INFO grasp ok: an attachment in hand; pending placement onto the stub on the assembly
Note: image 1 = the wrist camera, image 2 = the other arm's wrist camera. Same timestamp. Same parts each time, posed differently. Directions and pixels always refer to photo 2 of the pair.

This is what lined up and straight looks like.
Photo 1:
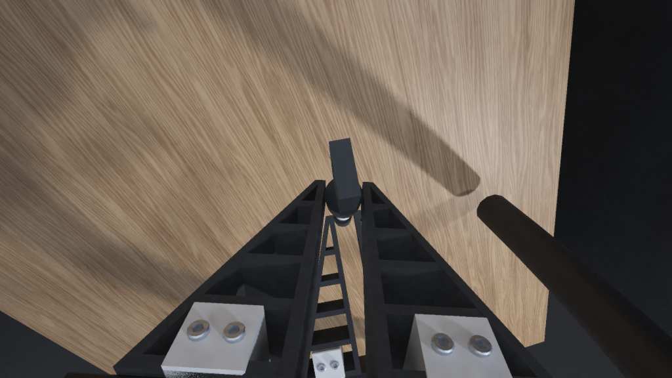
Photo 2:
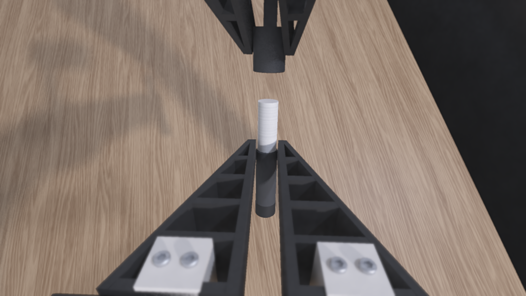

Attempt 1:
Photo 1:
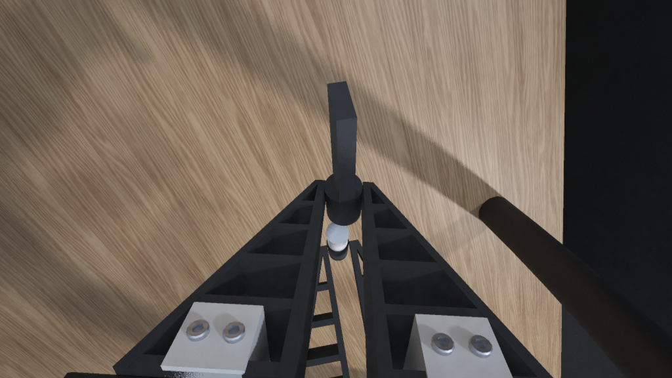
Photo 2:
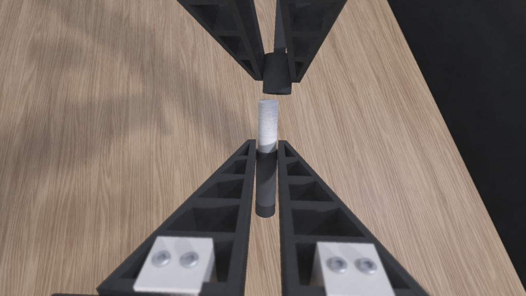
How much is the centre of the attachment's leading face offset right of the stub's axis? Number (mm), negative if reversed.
+5
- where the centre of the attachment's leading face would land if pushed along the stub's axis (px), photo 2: [276, 97]

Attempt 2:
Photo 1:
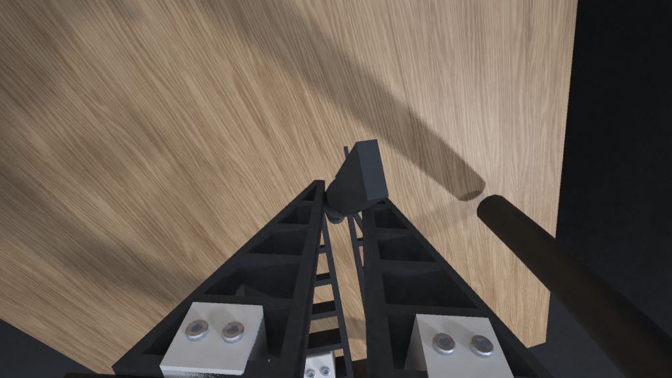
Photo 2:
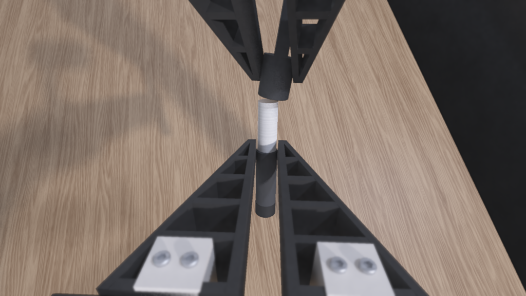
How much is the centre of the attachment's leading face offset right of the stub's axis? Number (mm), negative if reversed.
+3
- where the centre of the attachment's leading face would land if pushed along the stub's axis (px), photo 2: [272, 101]

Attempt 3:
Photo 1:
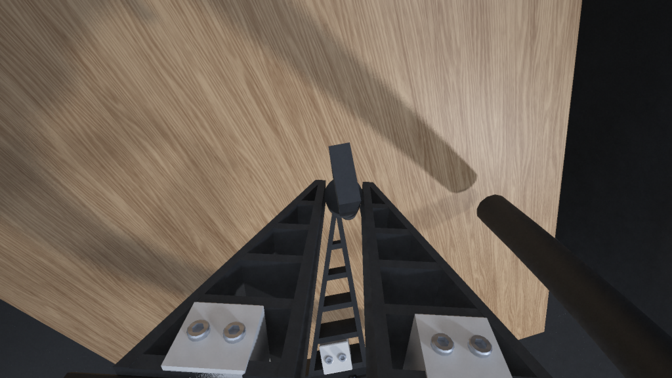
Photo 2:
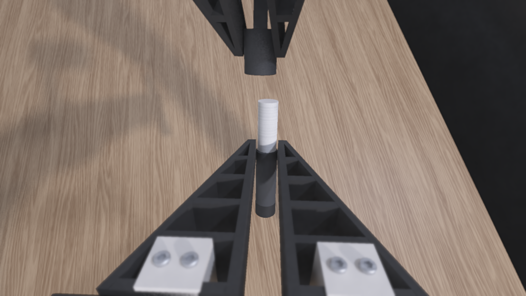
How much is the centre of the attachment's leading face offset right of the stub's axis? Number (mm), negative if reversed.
-5
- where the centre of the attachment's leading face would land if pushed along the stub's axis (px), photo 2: [259, 101]

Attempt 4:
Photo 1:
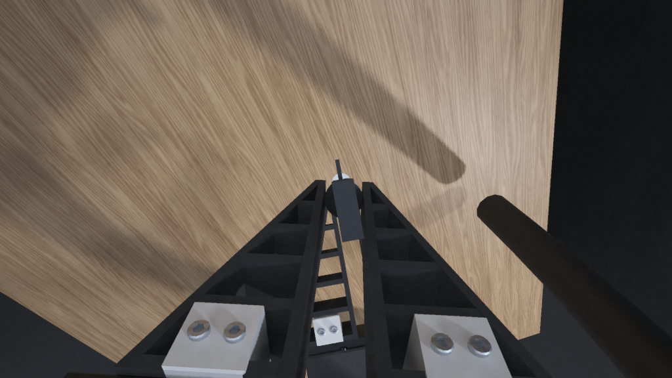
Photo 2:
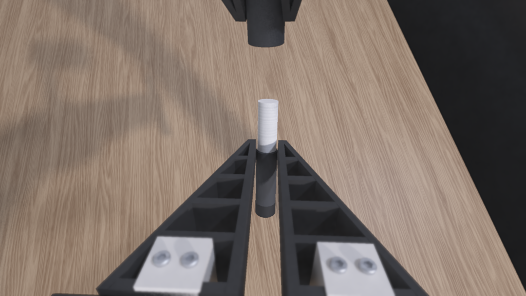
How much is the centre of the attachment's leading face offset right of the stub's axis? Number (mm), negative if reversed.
-2
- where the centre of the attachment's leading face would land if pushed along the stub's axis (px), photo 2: [264, 106]
